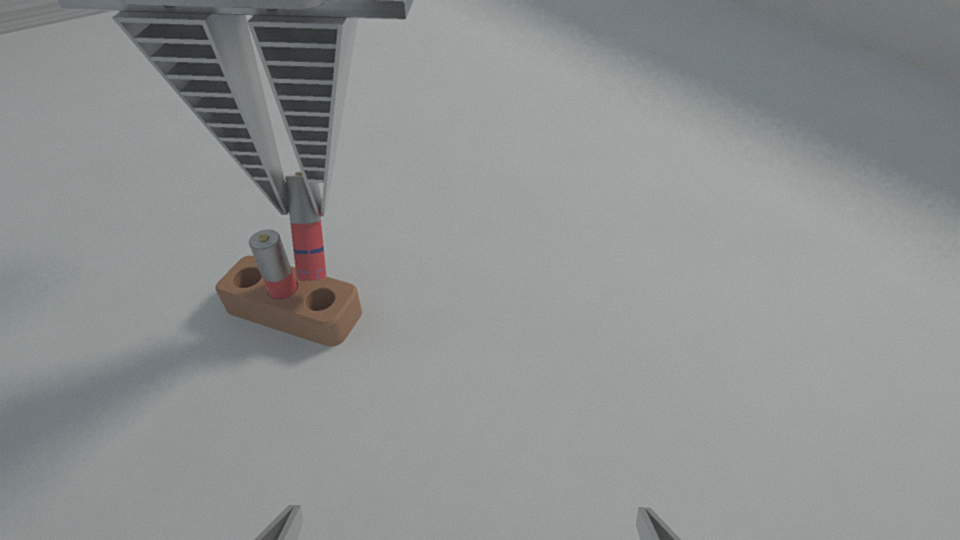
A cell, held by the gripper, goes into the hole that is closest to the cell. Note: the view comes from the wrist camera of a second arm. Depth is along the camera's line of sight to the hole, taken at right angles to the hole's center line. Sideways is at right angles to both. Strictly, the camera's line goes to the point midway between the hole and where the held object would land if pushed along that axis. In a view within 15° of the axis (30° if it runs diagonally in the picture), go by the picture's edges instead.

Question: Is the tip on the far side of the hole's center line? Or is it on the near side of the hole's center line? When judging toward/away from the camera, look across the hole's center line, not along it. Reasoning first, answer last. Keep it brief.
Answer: Tip at (311, 277), hole at (319, 299)
Gap along the axis ≈ 13.0 mm
Pushed straight in, it lands at (317, 295)
Its miss has a component of 4.6 px to the far side
Scale that way ≈ 1.42 px/mm
Offset = 4.6 / 1.42 = 3.2 mm
=> Far side
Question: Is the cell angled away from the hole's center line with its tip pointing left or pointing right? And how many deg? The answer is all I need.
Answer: 11° left
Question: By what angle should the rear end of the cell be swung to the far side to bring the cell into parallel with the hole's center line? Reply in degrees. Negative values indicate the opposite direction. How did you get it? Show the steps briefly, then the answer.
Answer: If it were straight, the cell would be seen about 46° from end-on
It's seen about 75° from end-on
Its rear end leans 75 - 46 = 29° to the far side, so its tip points to the near side
=> -29
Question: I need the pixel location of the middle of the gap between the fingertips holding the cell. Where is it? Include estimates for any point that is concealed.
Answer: (304, 211)
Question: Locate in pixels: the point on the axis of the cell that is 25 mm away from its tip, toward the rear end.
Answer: (306, 227)
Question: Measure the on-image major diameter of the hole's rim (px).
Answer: 30
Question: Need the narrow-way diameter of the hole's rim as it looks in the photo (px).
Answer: 21
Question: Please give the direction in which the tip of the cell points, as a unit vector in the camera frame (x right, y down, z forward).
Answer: [0.02, 0.96, 0.26]
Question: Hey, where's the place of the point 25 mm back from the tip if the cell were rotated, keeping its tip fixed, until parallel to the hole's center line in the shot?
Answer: (299, 239)
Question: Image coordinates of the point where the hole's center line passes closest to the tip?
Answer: (314, 281)
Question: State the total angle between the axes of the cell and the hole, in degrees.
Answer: 30
